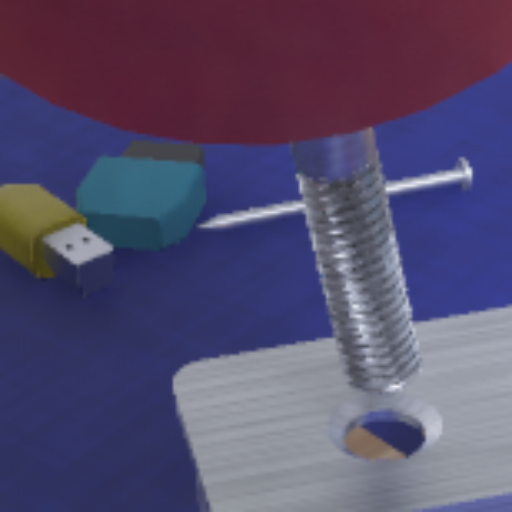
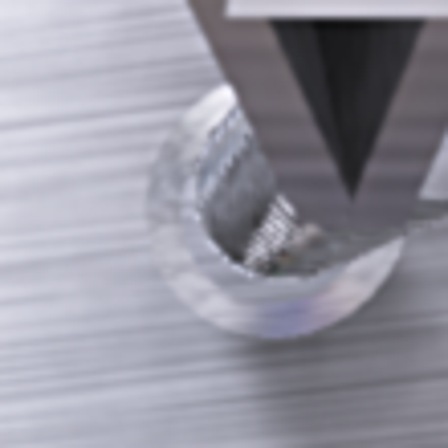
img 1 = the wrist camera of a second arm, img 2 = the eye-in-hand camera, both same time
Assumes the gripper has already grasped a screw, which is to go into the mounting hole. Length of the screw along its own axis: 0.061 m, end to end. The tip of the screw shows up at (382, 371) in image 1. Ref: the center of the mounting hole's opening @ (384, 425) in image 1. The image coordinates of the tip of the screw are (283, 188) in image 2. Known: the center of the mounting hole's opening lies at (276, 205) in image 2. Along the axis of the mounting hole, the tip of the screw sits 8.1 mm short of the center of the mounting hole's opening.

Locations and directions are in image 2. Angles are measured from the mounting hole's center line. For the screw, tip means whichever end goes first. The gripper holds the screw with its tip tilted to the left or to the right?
The tip is tilted to the left.
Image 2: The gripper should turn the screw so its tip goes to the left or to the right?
So the tip goes to the right.
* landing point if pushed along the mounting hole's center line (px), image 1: (384, 424)
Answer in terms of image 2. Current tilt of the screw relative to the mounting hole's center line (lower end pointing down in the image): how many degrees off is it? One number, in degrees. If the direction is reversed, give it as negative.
0
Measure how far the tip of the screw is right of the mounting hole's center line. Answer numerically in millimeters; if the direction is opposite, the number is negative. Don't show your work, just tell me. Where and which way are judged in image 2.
-0.1
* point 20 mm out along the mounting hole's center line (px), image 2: (304, 147)
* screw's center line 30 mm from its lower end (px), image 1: (337, 165)
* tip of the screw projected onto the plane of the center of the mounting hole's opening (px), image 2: (274, 209)
